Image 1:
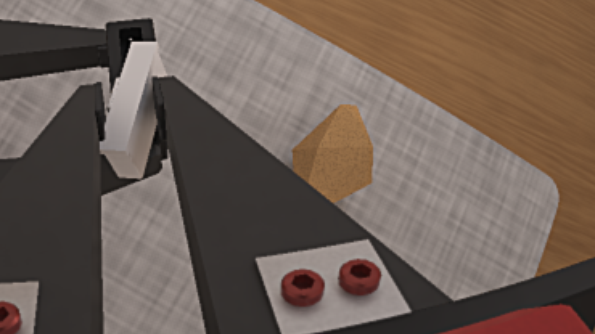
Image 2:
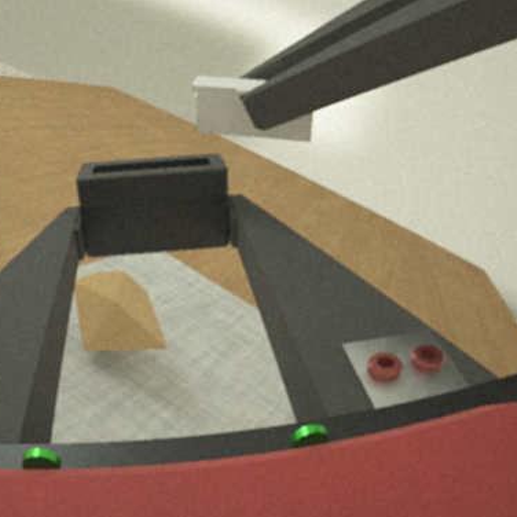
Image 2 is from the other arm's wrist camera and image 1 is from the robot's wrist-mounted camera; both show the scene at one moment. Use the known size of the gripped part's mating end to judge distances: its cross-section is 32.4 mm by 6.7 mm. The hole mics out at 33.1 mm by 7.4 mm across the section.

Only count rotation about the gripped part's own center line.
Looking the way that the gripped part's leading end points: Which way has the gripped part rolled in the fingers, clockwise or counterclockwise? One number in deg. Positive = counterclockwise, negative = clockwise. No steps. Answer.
-19

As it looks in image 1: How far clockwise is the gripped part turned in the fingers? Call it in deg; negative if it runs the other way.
19

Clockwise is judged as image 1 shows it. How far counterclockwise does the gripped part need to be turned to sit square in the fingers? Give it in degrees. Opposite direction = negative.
19
